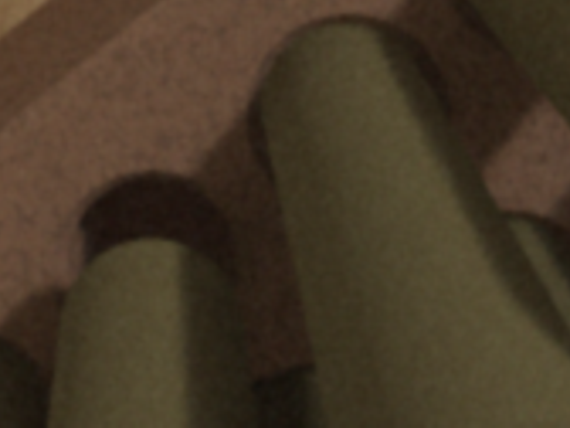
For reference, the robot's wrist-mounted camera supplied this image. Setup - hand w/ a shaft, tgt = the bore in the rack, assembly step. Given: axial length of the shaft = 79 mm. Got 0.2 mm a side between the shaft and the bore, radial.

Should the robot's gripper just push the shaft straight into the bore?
Yes. It's lined up and straight, so slide it straight in.
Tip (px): (152, 331)
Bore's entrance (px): (153, 272)
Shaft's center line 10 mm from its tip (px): (152, 398)
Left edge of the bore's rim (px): (66, 272)
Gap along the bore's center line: 10 mm
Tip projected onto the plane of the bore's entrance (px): (151, 272)
